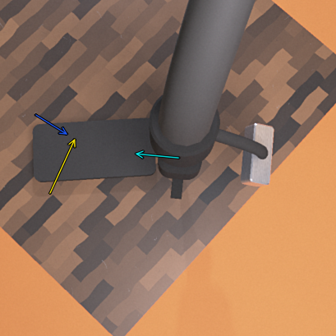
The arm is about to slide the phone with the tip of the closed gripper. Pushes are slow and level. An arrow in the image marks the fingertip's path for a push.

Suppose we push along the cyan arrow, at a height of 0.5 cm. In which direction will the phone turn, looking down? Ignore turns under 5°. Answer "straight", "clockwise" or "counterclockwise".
straight
